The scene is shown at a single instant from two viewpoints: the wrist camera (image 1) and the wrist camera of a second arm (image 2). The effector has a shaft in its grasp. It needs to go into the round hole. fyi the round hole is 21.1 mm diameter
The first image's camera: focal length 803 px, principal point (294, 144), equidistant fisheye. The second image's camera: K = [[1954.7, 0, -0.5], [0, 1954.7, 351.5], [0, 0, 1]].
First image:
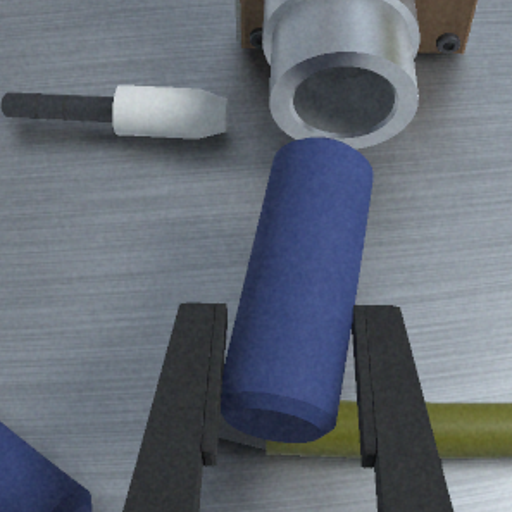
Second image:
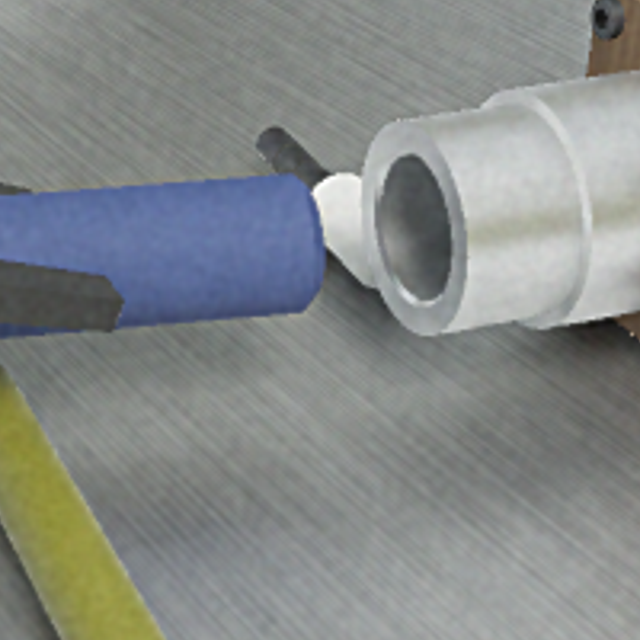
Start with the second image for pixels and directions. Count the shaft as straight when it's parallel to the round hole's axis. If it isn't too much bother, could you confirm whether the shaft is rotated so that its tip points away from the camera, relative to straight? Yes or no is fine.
No
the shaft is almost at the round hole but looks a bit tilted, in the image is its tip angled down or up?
its tip is angled down.
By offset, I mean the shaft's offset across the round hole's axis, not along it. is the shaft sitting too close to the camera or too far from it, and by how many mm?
too far from the camera, 4.5 mm
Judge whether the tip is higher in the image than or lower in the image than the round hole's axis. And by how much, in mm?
higher, 0.6 mm
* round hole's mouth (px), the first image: (344, 104)
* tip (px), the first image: (324, 163)
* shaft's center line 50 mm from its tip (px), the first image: (278, 401)
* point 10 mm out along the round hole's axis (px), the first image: (345, 142)
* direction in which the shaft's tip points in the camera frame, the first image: [0.17, -0.77, 0.62]
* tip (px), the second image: (308, 242)
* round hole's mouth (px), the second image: (411, 228)
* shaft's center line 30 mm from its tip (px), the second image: (100, 259)
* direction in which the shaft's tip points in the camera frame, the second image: [0.99, -0.09, 0.12]
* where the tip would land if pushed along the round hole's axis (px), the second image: (396, 227)
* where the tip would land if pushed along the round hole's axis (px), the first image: (323, 109)
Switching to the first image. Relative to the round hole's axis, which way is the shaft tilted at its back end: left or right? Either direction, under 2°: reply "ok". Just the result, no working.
left
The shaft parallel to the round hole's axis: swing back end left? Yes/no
no
